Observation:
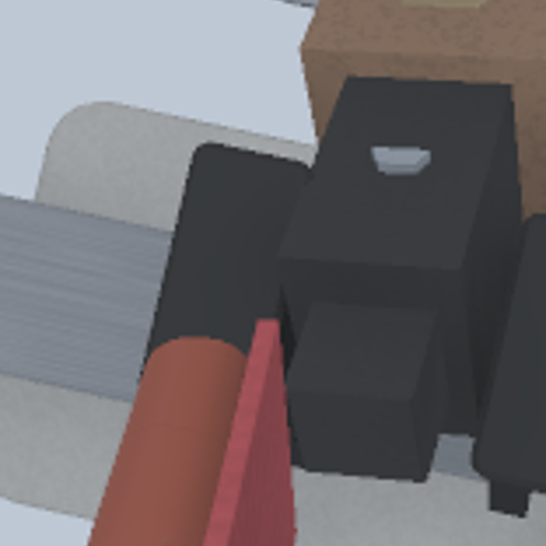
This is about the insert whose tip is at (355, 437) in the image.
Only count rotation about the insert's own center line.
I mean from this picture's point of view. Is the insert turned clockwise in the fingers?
no
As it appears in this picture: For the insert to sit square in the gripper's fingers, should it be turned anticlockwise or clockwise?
clockwise
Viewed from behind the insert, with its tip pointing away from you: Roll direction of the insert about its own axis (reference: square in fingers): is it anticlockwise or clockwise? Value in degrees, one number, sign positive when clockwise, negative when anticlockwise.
12
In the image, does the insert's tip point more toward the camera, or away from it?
toward
